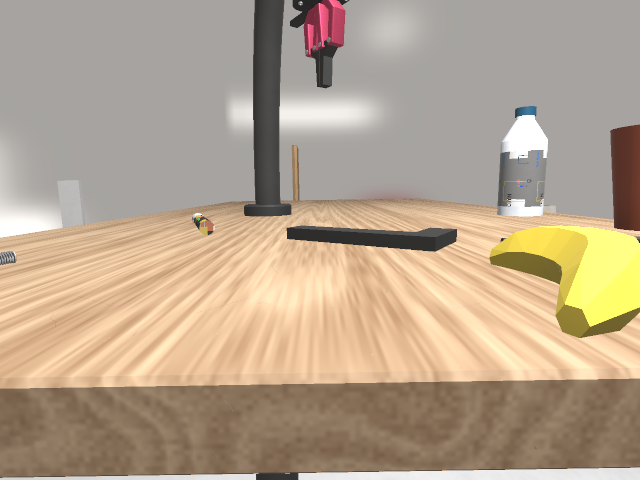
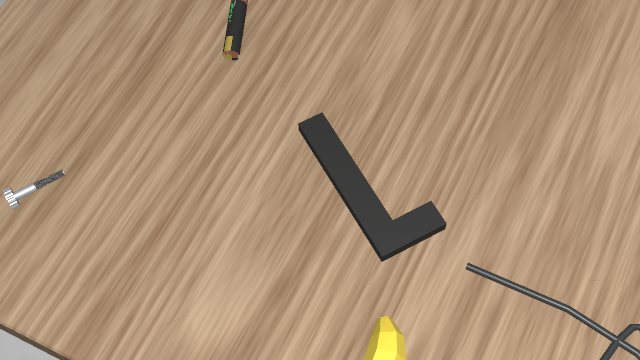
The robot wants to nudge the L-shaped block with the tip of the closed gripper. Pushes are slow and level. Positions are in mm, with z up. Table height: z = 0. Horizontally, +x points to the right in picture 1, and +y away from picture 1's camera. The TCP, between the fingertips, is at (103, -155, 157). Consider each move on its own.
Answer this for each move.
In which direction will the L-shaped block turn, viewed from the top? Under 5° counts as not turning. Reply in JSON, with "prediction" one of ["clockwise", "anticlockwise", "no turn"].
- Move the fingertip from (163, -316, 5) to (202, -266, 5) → {"prediction": "anticlockwise"}
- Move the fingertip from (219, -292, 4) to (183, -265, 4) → {"prediction": "no turn"}
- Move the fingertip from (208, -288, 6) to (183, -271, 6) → {"prediction": "no turn"}
